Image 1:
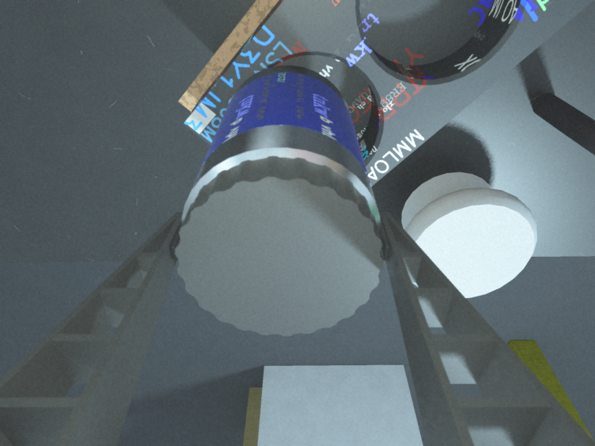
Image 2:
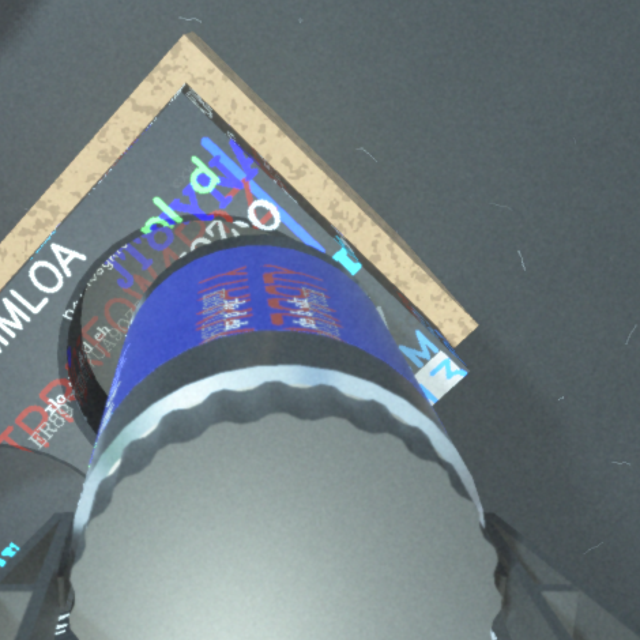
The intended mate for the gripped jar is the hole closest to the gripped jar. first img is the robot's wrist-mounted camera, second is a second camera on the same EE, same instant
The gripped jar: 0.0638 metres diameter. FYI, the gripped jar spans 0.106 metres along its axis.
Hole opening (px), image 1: (311, 128)
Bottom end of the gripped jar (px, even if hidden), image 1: (288, 129)
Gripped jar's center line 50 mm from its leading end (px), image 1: (285, 176)
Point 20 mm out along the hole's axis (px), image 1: (312, 144)
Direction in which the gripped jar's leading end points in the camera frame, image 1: [0.00, -0.57, 0.82]
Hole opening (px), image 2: (207, 362)
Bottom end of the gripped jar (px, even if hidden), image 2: (254, 360)
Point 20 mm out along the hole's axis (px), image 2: (206, 392)
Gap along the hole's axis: 0.1 mm
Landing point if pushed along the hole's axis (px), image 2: (254, 360)
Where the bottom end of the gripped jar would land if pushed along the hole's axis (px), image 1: (288, 129)

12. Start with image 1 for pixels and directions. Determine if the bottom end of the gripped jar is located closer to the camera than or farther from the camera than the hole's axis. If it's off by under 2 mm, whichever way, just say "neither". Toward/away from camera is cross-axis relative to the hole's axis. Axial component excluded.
neither

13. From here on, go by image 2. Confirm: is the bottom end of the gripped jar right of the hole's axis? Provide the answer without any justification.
Yes

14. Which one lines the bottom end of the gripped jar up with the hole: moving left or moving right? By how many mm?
Left, 11.5 mm
